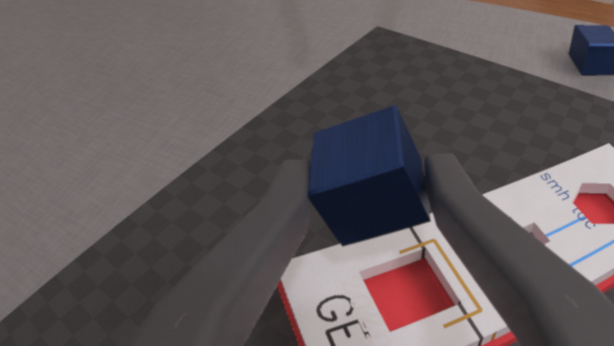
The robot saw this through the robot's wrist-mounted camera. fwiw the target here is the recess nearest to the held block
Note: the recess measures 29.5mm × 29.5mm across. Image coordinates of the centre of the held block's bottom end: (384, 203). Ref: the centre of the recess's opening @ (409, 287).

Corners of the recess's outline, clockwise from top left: (358, 271), (426, 247), (461, 303), (389, 332)
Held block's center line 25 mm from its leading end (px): (353, 147)
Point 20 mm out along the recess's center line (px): (411, 257)
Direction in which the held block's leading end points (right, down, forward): [0.35, 0.79, 0.51]
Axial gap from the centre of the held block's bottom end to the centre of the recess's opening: 45.2 mm
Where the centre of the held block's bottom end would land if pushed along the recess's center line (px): (384, 280)
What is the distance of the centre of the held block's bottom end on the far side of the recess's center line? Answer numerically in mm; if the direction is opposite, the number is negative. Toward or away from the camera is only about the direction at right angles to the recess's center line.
+3.1
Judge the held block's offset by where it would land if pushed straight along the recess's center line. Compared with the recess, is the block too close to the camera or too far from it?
Too far
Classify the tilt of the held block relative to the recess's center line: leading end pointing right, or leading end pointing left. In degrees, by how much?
Right, 21°
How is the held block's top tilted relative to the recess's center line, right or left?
Left
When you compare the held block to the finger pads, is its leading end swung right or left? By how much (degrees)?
Right, 20°
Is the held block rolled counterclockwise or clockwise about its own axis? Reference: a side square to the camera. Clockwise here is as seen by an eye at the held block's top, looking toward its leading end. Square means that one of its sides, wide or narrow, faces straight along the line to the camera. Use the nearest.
Clockwise
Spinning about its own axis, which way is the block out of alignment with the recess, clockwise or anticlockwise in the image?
It's out clockwise.
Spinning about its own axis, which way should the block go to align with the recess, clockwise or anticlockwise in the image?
It should go anticlockwise.
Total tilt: 21°
